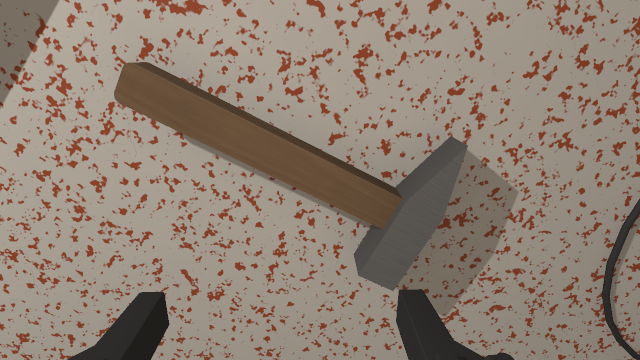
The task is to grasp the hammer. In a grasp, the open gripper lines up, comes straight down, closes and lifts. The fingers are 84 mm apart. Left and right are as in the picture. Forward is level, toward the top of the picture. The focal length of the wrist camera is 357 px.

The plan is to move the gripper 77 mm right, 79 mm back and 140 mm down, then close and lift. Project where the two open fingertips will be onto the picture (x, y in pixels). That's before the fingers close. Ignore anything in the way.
(341, 273) and (444, 272)

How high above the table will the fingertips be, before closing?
15 mm

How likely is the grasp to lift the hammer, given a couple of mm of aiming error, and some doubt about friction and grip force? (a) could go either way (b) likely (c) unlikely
c
